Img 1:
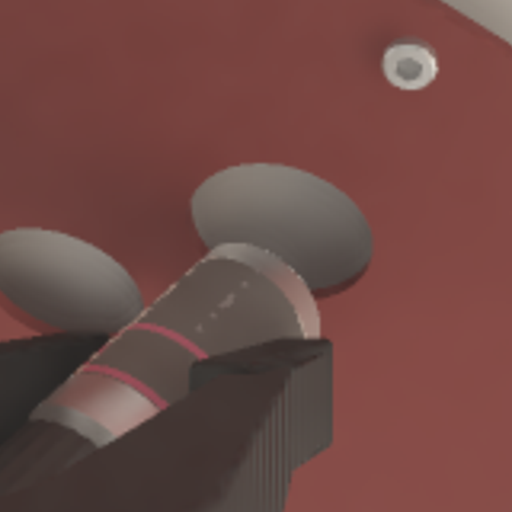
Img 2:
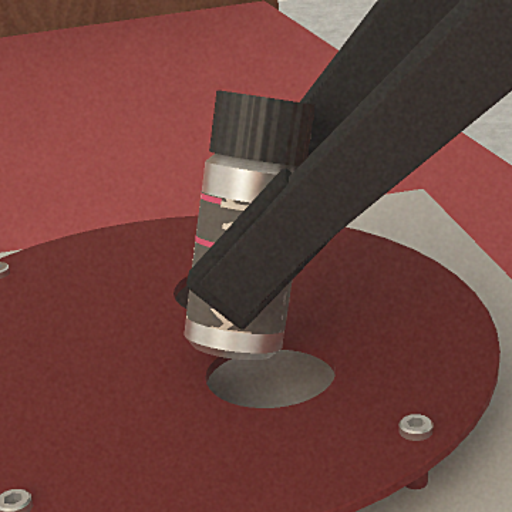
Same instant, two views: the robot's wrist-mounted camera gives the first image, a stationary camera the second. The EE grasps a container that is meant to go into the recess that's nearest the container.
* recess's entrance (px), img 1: x=279, y=236
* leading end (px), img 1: x=266, y=295
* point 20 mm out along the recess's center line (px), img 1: x=246, y=342
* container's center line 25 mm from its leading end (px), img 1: x=161, y=403
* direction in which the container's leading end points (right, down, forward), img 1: [0.47, -0.51, 0.72]
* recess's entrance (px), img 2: x=270, y=372
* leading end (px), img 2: x=231, y=349
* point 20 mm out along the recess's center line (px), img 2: x=264, y=288
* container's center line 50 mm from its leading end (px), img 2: x=264, y=108
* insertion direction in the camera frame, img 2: [0.06, 0.83, 0.56]
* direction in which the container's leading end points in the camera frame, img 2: [-0.14, 0.95, 0.28]
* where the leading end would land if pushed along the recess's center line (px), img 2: x=233, y=366
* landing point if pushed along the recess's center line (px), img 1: x=273, y=275
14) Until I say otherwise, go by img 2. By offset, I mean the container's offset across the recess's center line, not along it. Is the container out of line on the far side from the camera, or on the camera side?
On the far side from the camera, 3.7 mm.
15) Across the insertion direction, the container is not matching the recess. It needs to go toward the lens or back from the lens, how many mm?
Toward the lens, 3.7 mm.
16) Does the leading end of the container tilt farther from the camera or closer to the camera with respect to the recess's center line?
closer
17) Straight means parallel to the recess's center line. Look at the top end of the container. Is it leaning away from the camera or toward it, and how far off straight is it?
Away from the camera, 17 degrees
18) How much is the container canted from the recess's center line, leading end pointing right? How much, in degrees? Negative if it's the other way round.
-12
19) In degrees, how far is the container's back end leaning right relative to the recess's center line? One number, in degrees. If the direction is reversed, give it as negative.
+12
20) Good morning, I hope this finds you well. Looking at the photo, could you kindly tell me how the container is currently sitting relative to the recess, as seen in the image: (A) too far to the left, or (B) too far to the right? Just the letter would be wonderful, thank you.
A
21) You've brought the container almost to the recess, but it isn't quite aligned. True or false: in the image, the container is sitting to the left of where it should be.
True
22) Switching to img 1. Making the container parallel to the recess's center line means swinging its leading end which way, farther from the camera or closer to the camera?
closer
